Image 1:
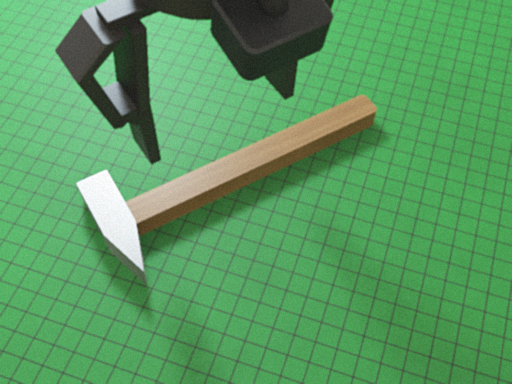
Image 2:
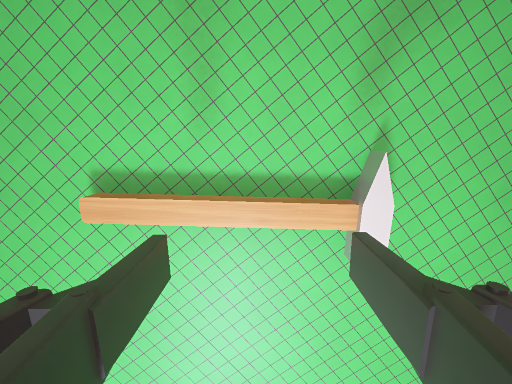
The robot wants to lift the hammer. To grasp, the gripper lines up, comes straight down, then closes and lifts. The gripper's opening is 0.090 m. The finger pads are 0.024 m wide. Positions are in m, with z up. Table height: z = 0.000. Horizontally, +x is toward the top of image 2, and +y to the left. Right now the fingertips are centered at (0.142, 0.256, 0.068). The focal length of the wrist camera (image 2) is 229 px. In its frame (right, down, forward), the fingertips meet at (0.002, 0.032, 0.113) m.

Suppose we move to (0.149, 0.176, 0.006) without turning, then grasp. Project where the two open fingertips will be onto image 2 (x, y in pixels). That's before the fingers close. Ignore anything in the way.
(305, 208) and (426, 207)

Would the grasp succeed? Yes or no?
No
